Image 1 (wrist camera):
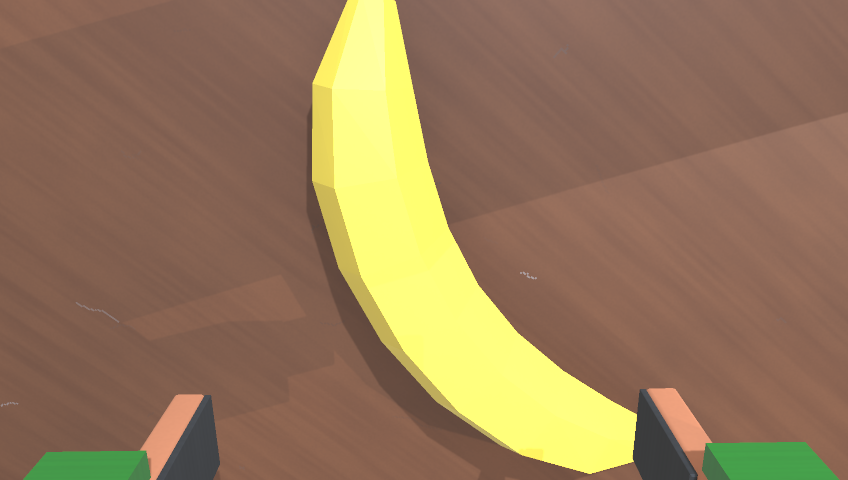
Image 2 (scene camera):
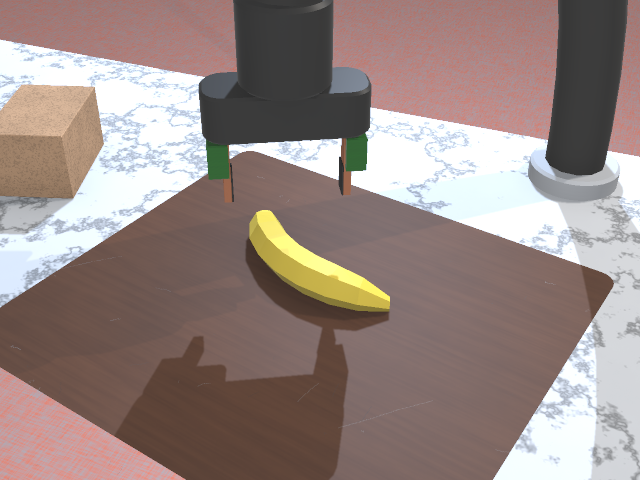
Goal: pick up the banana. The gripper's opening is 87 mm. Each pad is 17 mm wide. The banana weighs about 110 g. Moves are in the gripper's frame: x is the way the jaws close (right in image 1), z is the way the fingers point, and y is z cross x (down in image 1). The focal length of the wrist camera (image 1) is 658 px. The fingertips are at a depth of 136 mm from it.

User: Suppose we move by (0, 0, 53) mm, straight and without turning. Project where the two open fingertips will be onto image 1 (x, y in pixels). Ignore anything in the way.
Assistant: (270, 319) and (577, 315)

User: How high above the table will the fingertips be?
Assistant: 29 mm

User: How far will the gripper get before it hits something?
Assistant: All the way

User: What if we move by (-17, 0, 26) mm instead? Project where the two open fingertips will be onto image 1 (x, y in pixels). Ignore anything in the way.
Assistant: (177, 368) and (533, 363)

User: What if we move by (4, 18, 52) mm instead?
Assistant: (290, 376) and (590, 372)

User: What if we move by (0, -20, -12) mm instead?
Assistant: (184, 370) and (665, 364)
